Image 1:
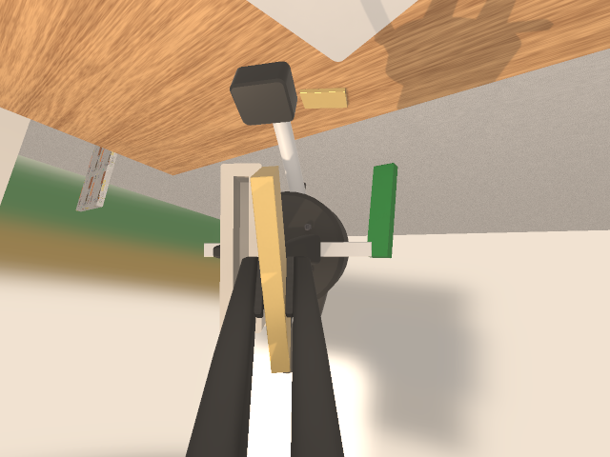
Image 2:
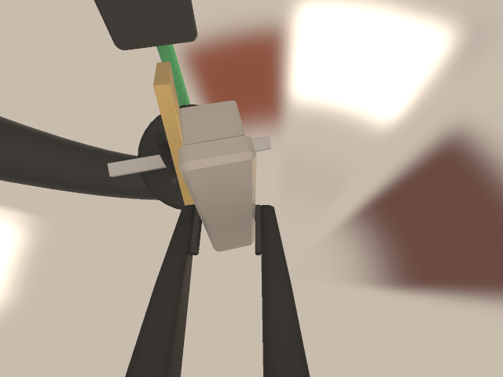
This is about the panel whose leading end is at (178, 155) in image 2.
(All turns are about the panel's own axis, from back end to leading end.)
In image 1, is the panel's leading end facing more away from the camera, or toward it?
Away

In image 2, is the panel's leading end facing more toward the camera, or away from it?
Toward

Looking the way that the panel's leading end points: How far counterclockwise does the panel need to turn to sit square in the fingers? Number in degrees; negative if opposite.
-3.0

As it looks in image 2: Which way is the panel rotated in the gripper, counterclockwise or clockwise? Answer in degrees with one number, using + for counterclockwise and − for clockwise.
-3.0

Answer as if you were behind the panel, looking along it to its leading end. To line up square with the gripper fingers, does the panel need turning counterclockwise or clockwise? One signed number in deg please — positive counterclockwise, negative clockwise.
-3.0

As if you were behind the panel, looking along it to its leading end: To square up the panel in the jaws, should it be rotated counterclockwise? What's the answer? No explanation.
No
